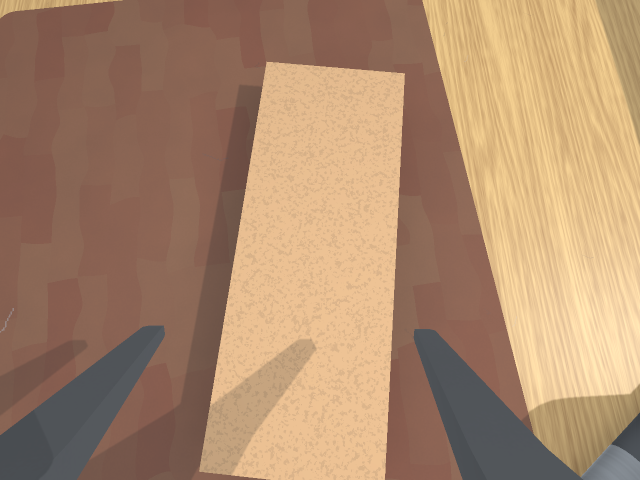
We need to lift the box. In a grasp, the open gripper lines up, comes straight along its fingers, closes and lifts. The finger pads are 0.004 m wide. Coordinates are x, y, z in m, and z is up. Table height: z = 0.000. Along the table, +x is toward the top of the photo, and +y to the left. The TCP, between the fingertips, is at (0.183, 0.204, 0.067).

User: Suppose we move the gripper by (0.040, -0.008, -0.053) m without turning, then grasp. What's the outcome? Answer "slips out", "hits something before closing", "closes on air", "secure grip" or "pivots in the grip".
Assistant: secure grip

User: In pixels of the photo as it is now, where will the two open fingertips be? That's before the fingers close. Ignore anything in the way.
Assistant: (231, 253) and (401, 255)

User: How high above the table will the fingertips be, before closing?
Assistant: 0.014 m

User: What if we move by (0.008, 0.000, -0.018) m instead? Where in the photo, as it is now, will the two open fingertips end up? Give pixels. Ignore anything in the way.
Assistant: (184, 311) and (402, 314)

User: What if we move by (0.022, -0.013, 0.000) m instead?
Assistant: (210, 263) and (449, 266)

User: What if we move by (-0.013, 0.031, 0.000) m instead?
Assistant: (62, 371) and (318, 374)

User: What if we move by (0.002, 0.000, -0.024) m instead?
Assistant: (188, 330) and (399, 333)

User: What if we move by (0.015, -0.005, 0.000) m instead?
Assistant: (185, 283) and (427, 286)

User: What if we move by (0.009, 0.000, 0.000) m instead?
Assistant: (167, 302) and (412, 305)

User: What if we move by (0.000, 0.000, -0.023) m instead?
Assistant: (186, 334) and (400, 337)

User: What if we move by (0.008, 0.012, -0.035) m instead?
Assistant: (167, 316) and (363, 319)
